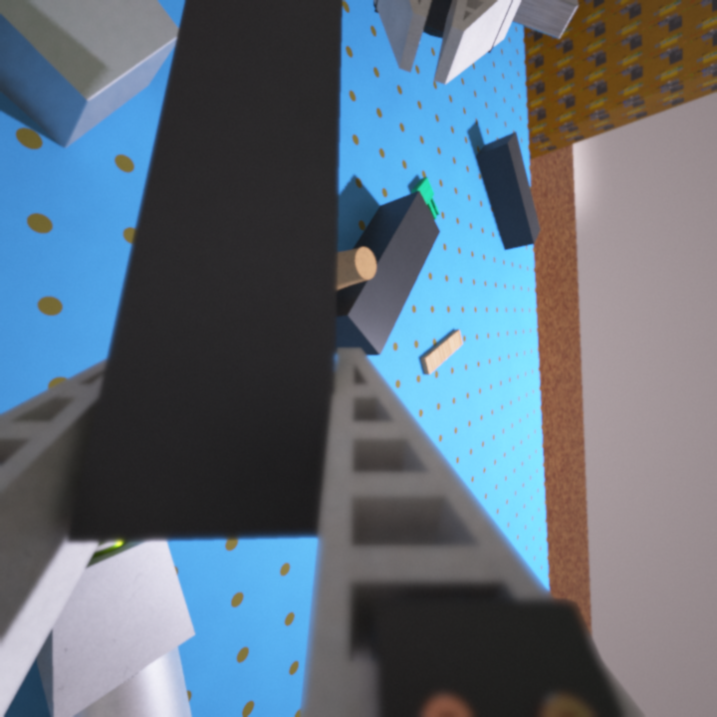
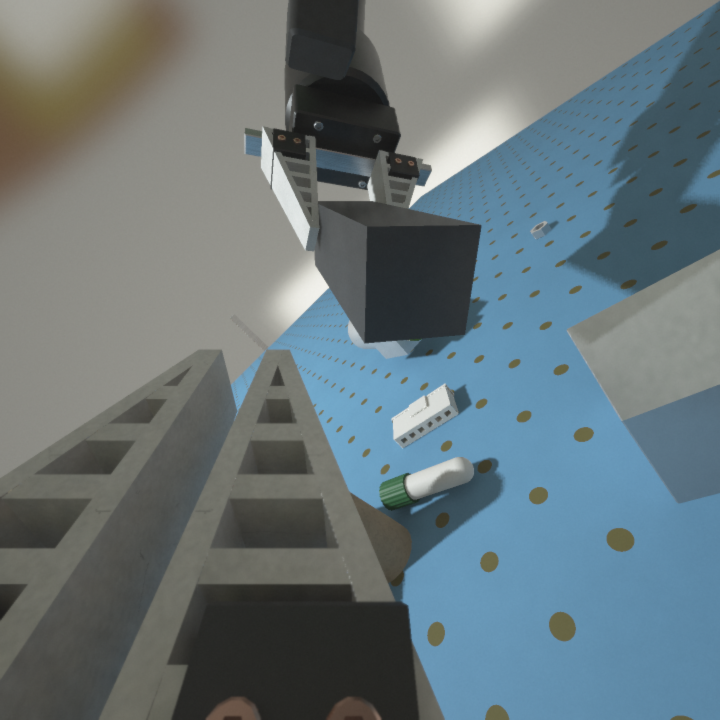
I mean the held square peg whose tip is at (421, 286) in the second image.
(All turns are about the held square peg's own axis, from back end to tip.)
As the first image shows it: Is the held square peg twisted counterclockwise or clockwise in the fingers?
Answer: Clockwise
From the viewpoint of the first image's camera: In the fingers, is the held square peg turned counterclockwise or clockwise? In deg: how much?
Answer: 8.1° clockwise
